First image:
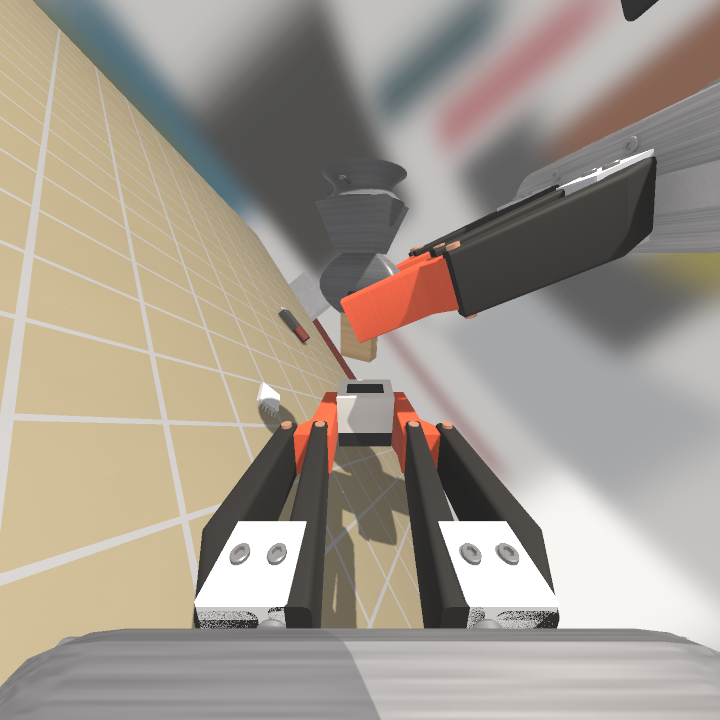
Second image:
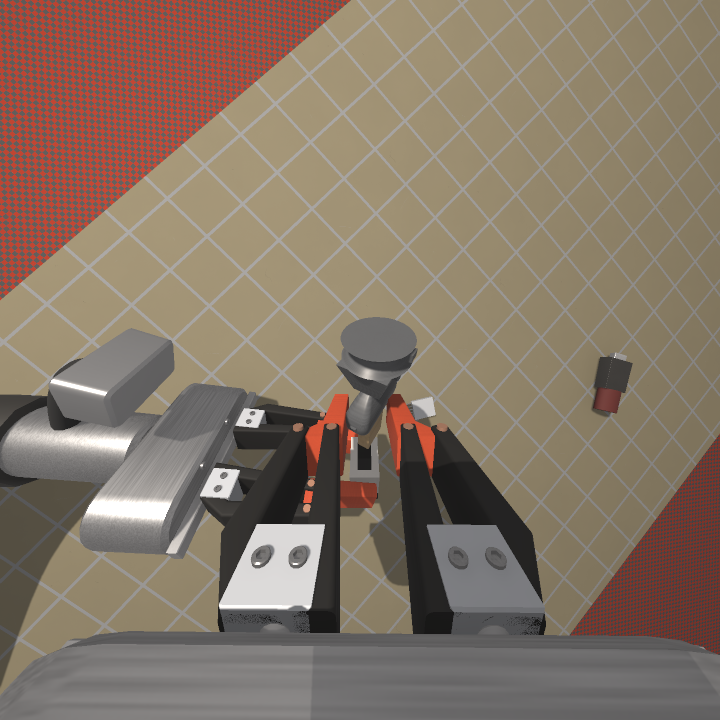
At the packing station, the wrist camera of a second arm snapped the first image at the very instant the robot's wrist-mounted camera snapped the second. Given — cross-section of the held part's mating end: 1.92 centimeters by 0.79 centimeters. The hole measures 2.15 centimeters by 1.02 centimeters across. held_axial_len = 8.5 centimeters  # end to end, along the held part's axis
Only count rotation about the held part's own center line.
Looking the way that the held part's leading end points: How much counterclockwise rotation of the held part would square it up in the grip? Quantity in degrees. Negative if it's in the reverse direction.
+29.3
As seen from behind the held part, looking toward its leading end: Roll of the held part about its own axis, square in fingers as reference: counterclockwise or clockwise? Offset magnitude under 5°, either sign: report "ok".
clockwise
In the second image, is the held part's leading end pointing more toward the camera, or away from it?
away
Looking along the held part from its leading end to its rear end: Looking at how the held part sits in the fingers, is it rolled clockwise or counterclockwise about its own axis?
counterclockwise
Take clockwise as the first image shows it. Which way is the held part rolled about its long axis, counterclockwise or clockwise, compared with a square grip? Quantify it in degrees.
29.3° clockwise
